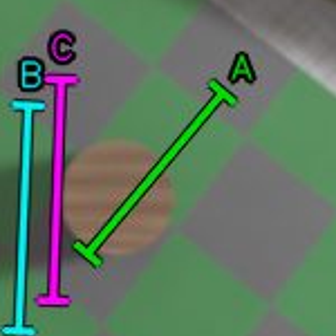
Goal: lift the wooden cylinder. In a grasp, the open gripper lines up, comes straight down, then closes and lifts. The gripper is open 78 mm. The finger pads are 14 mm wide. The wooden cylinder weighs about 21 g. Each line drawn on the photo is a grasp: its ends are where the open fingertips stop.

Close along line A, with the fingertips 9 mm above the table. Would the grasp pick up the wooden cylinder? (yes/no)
yes
